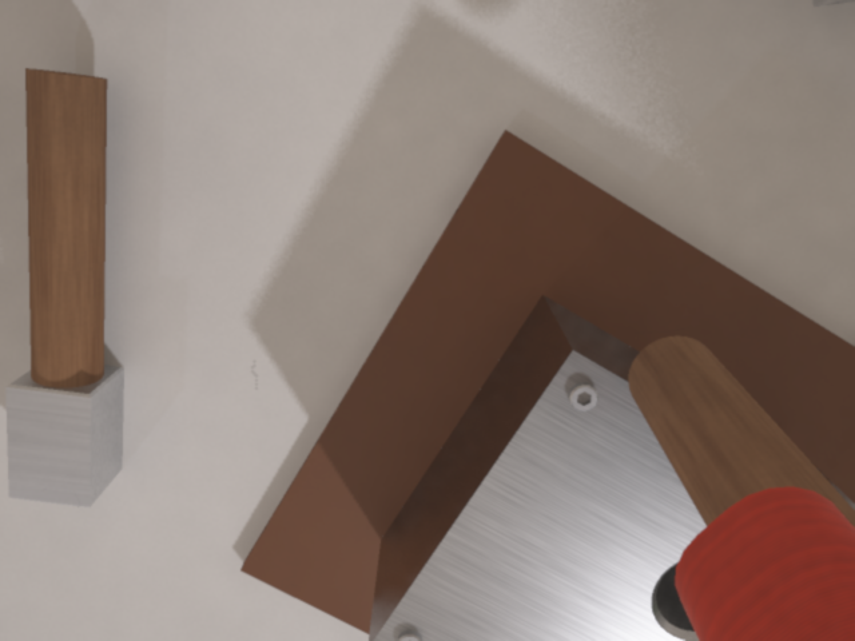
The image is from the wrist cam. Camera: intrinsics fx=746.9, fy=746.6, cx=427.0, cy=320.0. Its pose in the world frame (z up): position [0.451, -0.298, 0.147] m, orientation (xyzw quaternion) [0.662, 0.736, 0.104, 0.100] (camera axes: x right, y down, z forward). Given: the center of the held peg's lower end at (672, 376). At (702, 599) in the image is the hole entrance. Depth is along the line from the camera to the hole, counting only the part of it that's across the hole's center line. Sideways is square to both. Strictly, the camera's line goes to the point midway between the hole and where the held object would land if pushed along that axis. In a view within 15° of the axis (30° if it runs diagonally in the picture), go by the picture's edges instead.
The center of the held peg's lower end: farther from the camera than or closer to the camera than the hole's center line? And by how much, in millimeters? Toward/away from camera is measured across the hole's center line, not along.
41.4 mm closer
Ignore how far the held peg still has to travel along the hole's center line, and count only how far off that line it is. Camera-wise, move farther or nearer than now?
Farther
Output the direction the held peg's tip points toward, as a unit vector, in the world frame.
[-0.07, -0.02, -1.00]
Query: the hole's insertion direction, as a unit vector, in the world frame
[0.00, 0.00, -1.00]
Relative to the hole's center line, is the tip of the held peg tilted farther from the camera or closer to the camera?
closer
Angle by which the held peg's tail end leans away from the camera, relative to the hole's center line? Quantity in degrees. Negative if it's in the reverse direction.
4
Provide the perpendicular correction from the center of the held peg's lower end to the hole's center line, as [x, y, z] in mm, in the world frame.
[41.2, 15.1, 0.0]
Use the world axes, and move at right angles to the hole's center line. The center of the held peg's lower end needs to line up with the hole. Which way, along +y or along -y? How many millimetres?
15.1 mm +y
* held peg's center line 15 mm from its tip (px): (707, 425)
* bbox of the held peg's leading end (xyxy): [628, 336, 716, 415]
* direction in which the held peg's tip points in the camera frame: [0.00, -0.35, 0.94]
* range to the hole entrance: 14.4 cm
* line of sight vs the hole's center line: 41°
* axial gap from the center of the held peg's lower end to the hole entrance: 5.1 mm
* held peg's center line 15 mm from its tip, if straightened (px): (707, 418)
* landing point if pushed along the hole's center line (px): (662, 365)
